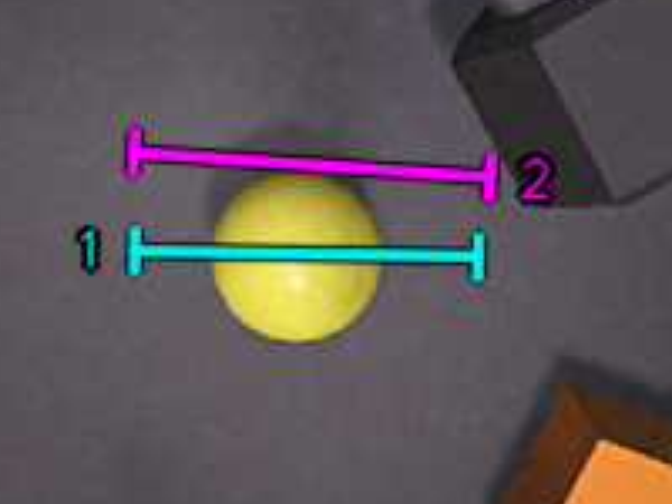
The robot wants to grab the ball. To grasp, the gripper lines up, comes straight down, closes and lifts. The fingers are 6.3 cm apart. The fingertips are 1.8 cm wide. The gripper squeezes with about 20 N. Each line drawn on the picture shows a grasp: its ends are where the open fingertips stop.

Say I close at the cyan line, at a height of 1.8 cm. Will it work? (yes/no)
yes
